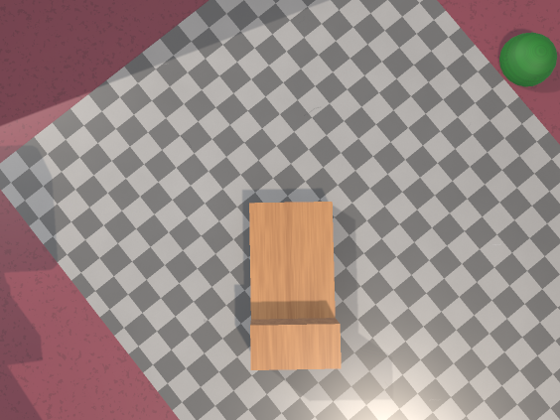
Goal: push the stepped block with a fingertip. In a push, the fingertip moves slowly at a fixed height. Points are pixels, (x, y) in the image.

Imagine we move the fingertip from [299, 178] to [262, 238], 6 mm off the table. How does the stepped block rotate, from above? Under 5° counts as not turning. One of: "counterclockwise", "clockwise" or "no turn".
counterclockwise
